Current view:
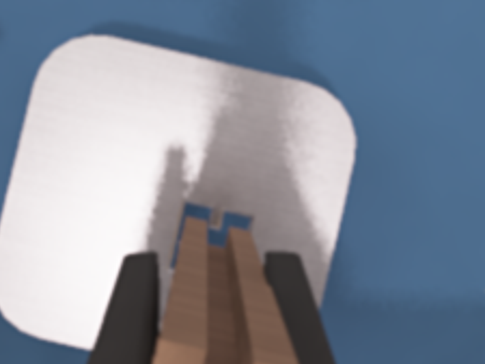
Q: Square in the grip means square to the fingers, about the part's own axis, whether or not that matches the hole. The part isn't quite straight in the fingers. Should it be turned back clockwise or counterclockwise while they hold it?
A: It should be turned back counterclockwise, 13 degrees.
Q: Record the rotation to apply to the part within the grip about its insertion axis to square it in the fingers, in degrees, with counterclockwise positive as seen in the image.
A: +13°
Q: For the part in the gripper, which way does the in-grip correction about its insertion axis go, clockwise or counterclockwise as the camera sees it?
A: counterclockwise
